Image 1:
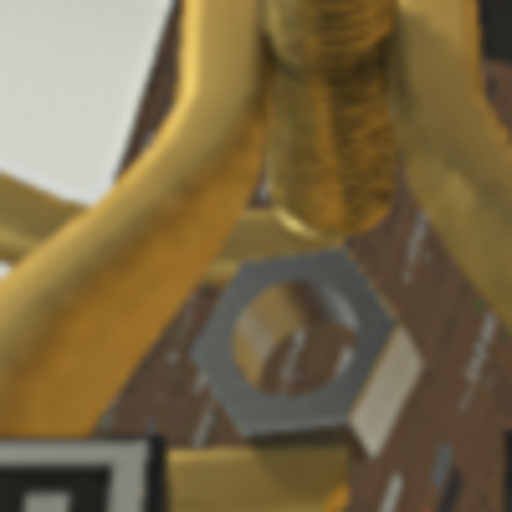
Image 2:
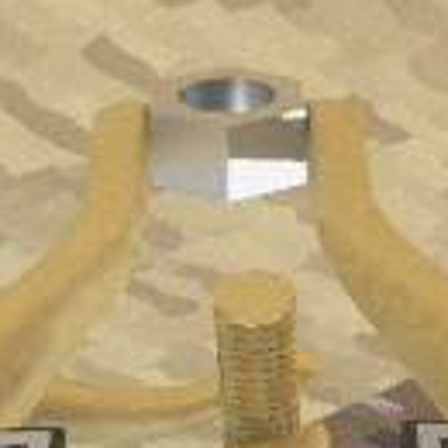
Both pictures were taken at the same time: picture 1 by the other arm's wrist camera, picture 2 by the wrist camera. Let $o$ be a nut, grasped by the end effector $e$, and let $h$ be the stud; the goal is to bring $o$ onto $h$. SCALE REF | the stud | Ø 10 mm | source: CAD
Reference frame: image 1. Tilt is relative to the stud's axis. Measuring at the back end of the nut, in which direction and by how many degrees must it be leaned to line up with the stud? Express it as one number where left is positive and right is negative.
+13°

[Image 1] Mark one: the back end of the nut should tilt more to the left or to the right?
left

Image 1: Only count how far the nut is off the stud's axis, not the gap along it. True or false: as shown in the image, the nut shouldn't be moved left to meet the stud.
True

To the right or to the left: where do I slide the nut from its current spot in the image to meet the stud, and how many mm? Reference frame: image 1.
To the right, 3 mm

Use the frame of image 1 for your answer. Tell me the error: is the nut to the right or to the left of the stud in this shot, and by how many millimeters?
To the left, 3 millimeters

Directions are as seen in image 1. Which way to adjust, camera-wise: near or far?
Far.

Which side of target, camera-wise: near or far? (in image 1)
Near.

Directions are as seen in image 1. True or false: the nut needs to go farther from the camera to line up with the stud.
True
